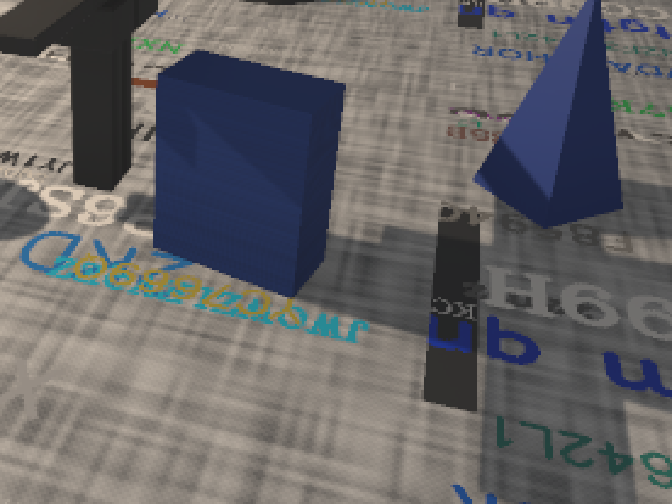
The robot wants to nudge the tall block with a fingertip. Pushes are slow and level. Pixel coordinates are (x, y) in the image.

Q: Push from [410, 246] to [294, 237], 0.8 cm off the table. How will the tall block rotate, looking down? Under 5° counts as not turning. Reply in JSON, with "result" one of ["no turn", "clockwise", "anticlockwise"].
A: {"result": "no turn"}
